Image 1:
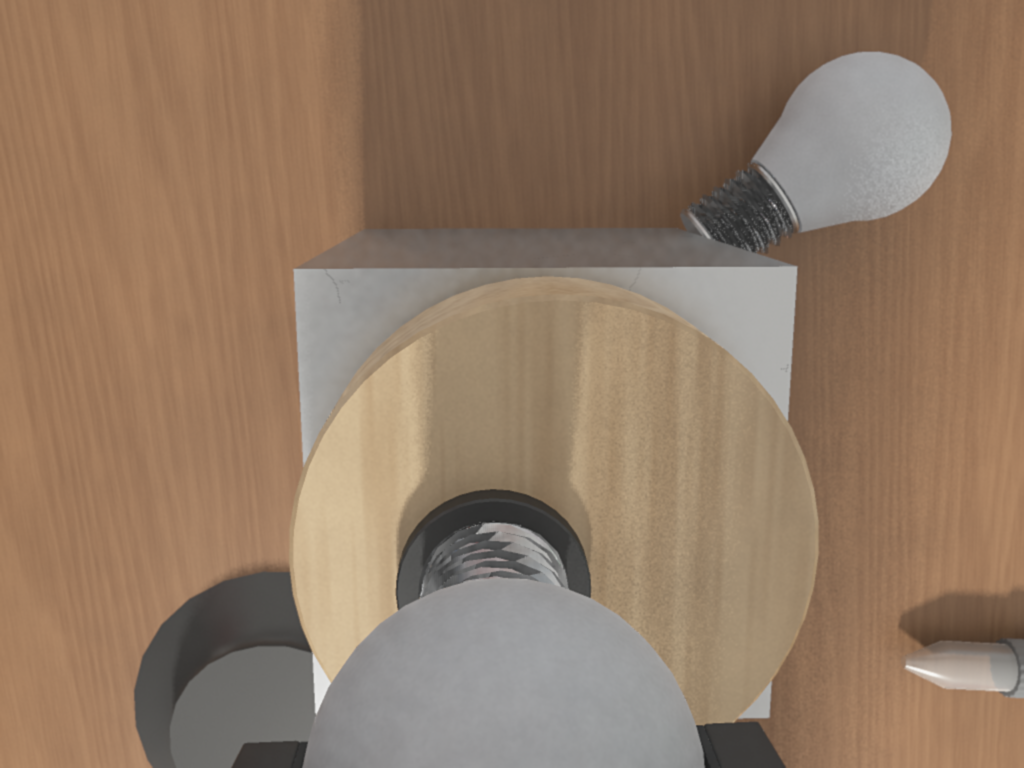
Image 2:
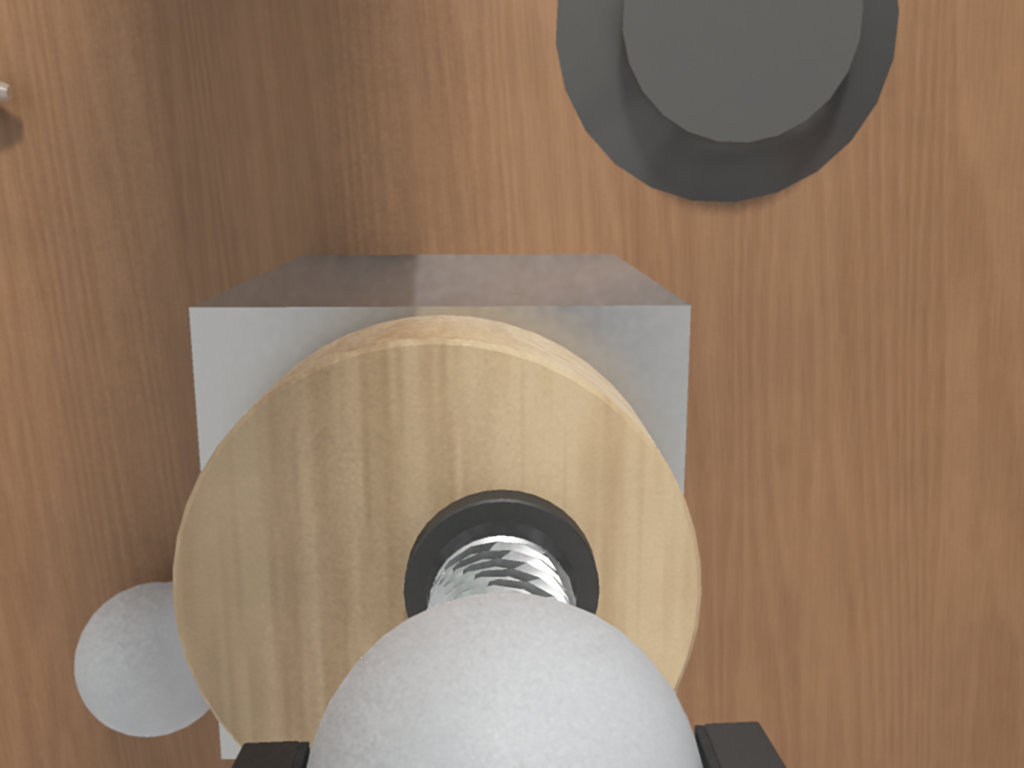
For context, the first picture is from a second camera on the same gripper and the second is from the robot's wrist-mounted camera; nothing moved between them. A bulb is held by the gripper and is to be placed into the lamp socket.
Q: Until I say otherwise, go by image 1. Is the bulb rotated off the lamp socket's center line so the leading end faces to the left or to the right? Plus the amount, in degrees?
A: 0°
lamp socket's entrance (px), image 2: (501, 592)
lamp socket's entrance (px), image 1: (493, 592)
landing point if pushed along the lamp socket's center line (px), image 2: (501, 599)
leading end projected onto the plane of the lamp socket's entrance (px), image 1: (494, 586)
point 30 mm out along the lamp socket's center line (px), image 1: (496, 679)
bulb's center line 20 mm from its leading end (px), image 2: (502, 653)
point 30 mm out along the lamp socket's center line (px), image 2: (504, 678)
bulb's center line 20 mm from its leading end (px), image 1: (497, 640)
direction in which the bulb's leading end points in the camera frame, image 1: [-0.04, -0.22, 0.97]
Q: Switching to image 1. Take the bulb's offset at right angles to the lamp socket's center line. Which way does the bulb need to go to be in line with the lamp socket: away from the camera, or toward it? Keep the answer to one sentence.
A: It needs to go away from the camera.
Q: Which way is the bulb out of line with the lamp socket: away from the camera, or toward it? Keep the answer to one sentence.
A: It is out of line toward the camera.
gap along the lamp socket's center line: 0 mm
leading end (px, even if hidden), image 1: (494, 586)
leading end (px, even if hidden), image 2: (501, 599)
